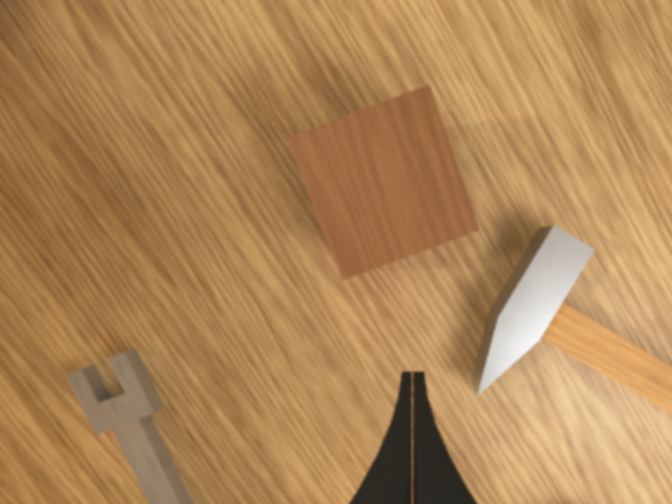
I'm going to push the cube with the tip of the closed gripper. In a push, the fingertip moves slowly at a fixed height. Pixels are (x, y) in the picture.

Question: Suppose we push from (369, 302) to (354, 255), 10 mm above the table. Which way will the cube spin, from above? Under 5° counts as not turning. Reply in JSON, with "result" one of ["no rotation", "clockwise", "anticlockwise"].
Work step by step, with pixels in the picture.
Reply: In the picture, it goes mostly up.
The center of mass is at (389, 194). Projected to the push's height, it's at (391, 200).
The push's line passes left of the center of mass.
Pushing up, left of the center of mass, turns it clockwise.
Answer: {"result": "clockwise"}
